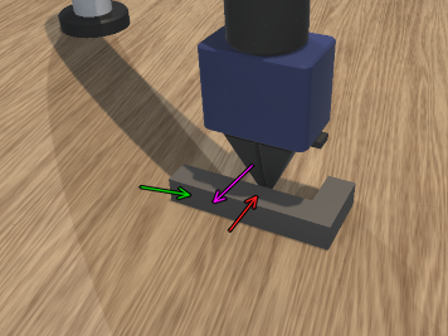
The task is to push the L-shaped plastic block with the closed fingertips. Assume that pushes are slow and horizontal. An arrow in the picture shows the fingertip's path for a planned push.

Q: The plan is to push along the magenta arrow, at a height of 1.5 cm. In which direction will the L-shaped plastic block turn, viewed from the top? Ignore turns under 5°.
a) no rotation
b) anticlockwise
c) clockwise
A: b
